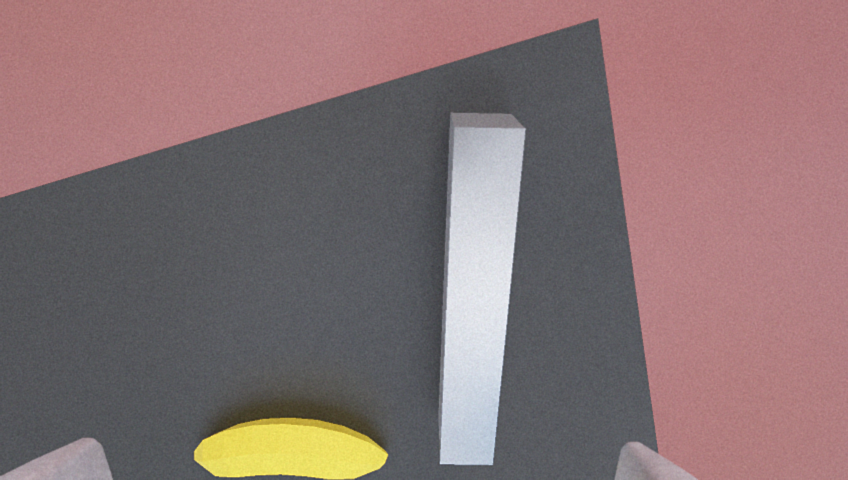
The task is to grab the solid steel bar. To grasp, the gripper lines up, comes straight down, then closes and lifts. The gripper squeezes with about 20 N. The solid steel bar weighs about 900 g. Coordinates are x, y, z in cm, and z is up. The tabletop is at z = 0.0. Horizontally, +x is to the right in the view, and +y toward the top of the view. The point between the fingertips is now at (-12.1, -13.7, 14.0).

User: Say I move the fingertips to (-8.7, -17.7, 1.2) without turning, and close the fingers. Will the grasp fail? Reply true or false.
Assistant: false
